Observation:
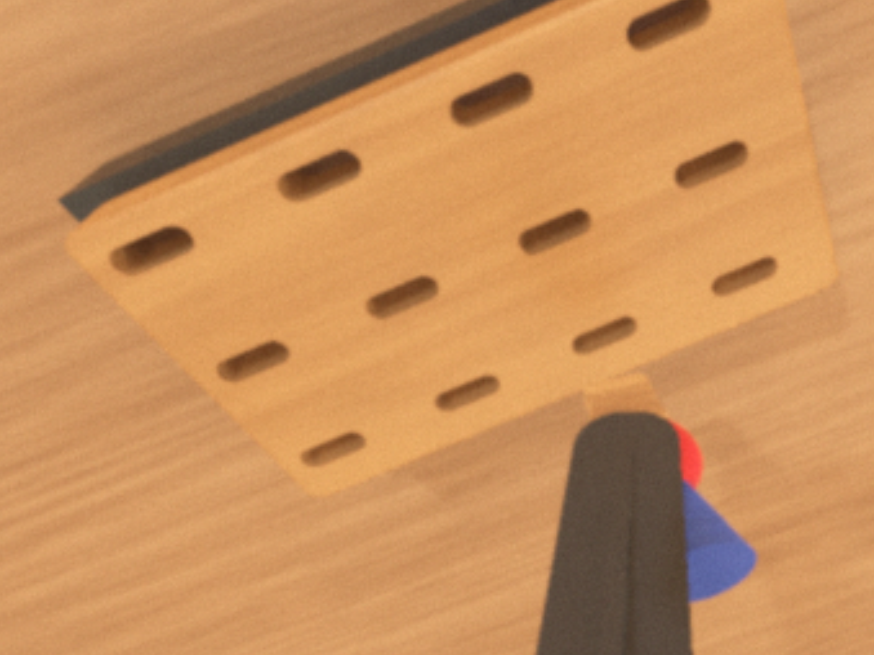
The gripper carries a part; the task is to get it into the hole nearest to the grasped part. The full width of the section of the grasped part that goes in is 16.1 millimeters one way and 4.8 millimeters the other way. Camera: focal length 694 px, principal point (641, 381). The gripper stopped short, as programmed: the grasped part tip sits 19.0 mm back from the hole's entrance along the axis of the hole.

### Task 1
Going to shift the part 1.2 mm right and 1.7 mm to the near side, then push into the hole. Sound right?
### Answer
Not yet. Swing the part's rear end 6.0° left, pivoting on its tip. Roll it 16.6° counterclockwise, as seen from its rear end. Then make that move, and guide it straight in.

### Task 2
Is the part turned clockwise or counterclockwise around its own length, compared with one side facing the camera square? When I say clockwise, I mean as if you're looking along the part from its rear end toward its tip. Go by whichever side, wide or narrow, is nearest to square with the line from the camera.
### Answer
clockwise
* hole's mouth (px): (604, 335)
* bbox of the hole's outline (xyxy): [571, 316, 637, 354]
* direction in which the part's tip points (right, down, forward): [-0.29, -0.53, 0.80]
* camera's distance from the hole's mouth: 17.7 cm
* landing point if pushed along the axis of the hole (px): (601, 342)
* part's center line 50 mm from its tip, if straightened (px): (661, 551)
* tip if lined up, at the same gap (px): (617, 379)
